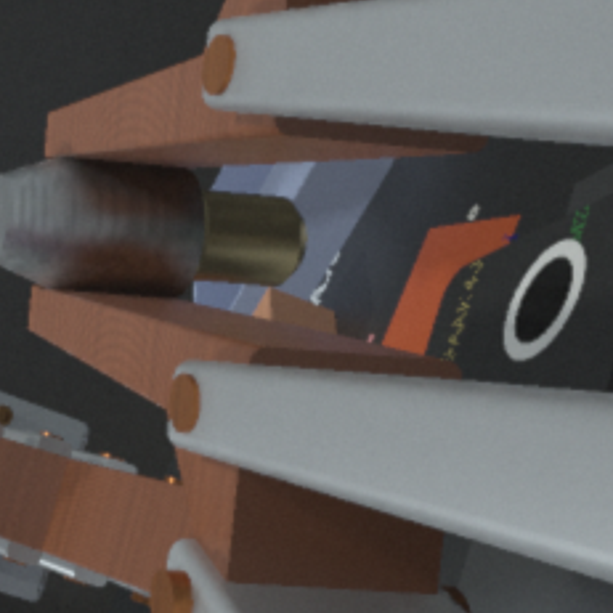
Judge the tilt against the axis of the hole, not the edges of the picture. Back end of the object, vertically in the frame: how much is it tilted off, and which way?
15.0°, down

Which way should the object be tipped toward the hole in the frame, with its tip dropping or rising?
dropping

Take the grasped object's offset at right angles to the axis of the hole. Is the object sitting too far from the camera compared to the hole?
No

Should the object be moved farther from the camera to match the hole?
Yes

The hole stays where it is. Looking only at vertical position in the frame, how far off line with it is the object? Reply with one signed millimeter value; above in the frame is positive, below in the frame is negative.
-4.2 mm

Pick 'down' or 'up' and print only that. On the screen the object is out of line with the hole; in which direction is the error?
down

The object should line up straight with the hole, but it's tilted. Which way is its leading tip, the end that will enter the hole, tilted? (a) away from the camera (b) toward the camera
a

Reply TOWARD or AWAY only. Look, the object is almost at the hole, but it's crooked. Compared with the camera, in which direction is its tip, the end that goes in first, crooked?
AWAY
